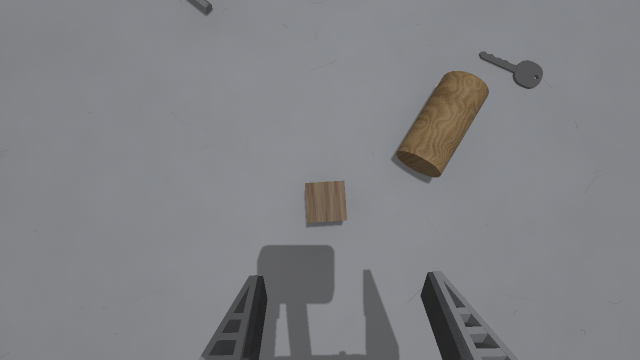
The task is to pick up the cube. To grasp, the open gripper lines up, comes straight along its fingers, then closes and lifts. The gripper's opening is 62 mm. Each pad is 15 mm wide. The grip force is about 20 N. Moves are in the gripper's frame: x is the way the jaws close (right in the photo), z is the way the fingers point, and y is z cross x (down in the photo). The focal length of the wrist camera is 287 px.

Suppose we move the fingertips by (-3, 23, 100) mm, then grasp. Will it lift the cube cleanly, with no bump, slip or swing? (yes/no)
no
